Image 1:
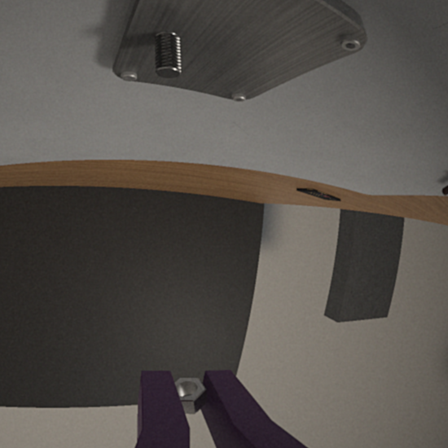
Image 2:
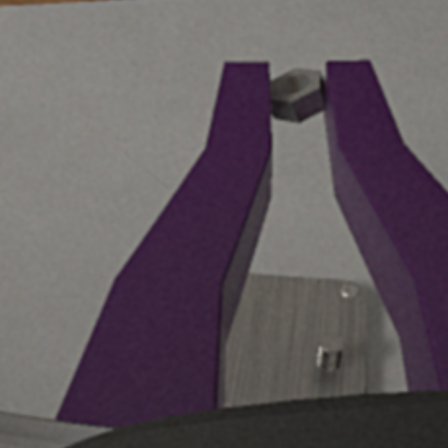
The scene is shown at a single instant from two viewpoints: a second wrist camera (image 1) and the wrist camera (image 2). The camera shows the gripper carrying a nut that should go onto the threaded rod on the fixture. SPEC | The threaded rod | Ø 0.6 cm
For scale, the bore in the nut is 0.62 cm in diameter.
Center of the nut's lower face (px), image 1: (186, 388)
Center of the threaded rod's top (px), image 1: (168, 73)
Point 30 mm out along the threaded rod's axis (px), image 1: (166, 198)
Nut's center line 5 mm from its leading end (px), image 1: (188, 401)
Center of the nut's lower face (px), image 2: (301, 106)
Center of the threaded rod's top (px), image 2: (331, 342)
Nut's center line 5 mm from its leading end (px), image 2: (293, 84)
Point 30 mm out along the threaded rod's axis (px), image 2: (341, 272)
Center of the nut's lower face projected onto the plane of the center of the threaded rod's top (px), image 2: (289, 341)
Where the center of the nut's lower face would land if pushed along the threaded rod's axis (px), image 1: (210, 81)

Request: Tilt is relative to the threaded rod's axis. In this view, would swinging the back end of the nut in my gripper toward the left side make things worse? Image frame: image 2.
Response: Yes

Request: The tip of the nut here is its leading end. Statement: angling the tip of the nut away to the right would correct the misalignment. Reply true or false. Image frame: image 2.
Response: false
